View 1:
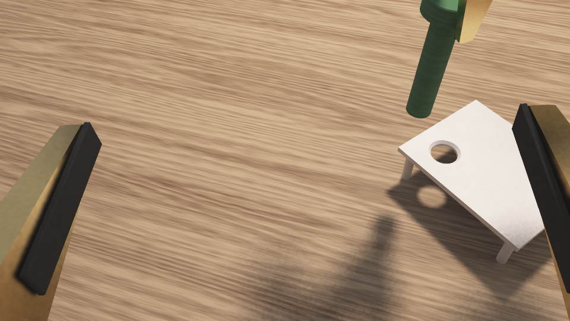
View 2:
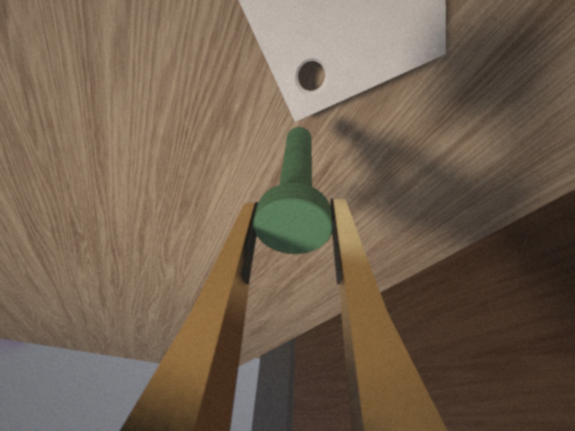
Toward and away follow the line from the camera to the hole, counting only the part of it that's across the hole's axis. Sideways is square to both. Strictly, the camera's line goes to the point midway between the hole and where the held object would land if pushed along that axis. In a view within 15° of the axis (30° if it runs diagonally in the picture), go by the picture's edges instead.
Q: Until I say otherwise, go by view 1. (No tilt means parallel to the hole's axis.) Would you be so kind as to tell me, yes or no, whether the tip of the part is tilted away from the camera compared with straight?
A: No
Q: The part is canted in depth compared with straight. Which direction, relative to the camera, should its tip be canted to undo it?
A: Away from the camera
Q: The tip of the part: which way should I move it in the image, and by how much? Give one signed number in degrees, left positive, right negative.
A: -3°
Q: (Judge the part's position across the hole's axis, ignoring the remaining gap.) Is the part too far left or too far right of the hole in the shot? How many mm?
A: Left, 18.1 mm
